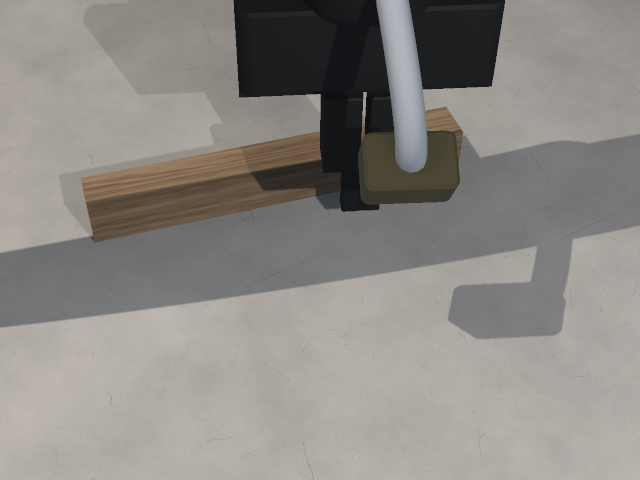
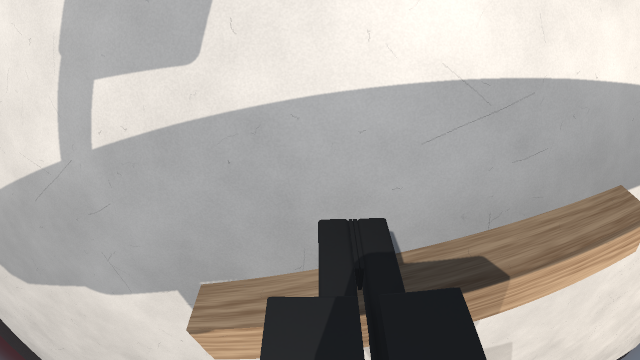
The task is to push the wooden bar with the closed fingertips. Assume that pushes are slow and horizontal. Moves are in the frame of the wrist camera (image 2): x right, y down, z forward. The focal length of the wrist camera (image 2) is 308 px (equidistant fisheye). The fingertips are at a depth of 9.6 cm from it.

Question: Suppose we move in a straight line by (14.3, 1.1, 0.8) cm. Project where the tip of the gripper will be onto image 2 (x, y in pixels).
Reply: (616, 232)

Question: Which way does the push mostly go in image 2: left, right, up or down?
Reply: right

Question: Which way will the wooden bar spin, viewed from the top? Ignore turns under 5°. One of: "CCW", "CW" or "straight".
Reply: CW
